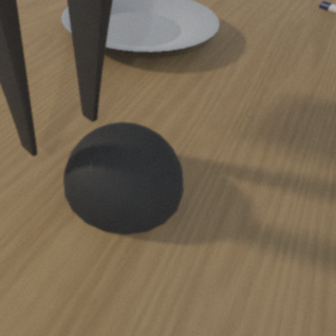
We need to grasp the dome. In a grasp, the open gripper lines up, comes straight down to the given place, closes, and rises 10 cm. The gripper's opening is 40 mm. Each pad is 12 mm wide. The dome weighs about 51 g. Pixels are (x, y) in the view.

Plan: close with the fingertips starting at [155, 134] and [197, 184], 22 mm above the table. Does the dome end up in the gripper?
No.
